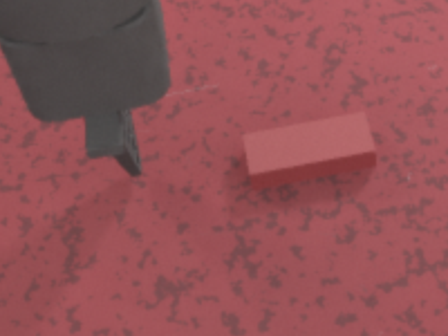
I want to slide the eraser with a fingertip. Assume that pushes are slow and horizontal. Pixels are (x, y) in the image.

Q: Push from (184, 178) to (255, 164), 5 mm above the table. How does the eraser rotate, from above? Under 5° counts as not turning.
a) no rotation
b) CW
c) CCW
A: a
